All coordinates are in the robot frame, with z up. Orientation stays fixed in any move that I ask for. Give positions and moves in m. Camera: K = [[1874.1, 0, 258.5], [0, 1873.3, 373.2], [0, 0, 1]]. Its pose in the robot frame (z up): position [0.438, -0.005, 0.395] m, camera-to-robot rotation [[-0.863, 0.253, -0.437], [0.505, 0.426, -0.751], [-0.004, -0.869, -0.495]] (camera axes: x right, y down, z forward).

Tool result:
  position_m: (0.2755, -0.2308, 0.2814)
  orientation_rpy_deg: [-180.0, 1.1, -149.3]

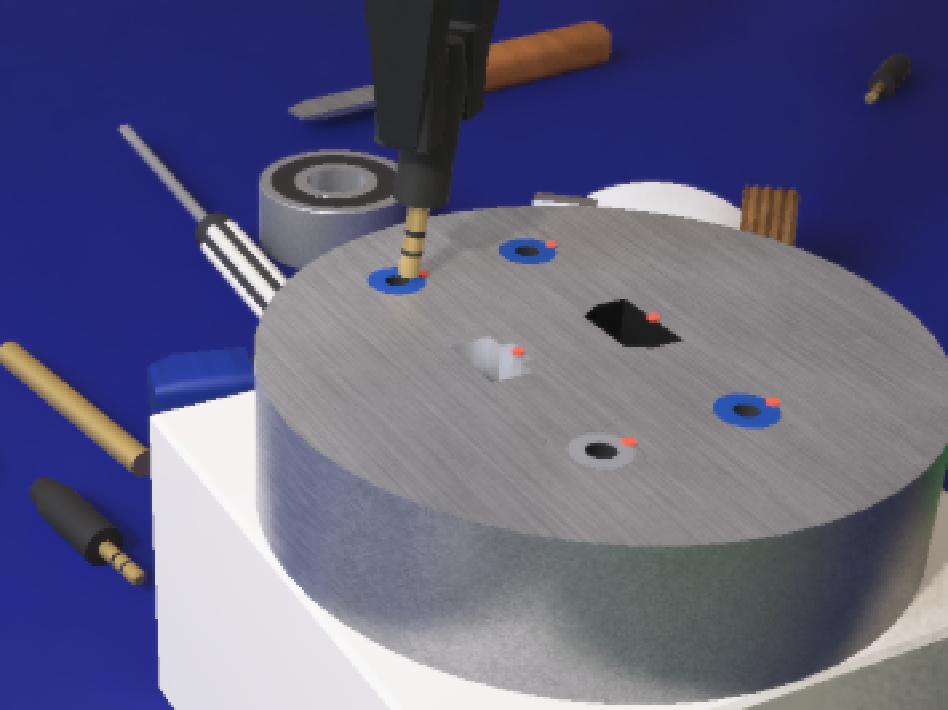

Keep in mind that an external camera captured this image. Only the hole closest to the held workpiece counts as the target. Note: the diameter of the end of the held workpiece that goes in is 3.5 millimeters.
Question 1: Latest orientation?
[-180.0, 1.1, -149.3]
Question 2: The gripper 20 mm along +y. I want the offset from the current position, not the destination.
(0.0000, 0.0200, 0.0000)
